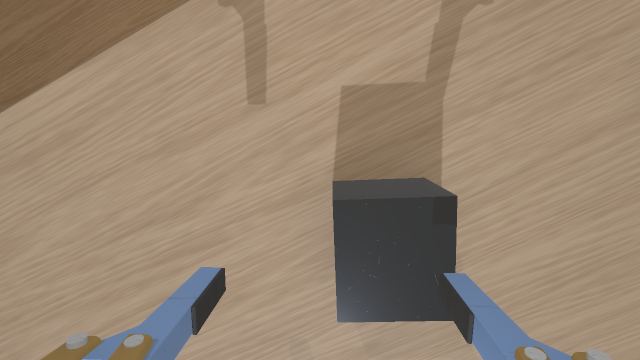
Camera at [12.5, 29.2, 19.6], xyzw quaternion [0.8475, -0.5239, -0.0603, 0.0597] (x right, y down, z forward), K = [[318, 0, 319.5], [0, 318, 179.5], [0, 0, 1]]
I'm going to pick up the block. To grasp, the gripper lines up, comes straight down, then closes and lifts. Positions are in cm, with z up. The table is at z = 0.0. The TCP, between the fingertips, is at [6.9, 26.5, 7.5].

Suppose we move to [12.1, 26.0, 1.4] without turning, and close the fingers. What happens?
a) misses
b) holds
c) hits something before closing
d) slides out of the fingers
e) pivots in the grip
a
